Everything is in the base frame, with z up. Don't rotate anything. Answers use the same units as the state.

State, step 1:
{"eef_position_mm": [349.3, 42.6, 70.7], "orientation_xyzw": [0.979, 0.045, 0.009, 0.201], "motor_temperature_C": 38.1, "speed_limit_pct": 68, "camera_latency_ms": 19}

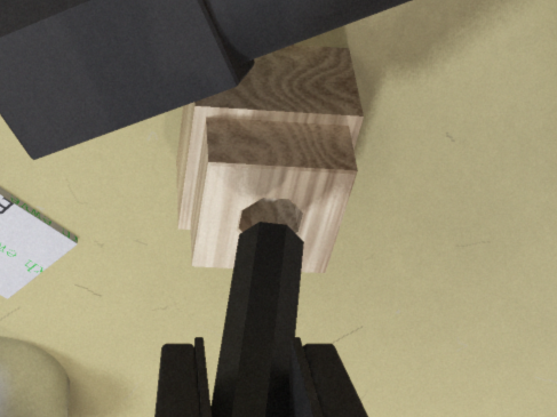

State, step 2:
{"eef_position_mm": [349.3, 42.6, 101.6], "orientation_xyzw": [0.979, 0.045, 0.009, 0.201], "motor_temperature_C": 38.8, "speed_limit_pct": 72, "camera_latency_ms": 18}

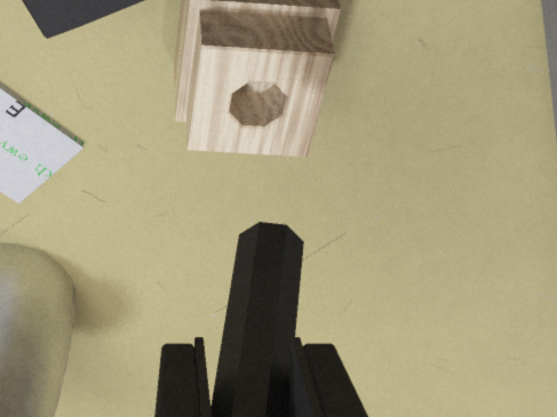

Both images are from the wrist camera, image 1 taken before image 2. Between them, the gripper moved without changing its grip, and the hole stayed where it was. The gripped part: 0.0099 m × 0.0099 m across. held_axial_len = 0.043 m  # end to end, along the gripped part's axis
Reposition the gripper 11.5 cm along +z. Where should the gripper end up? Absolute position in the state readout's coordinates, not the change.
[349.3, 42.6, 216.6]
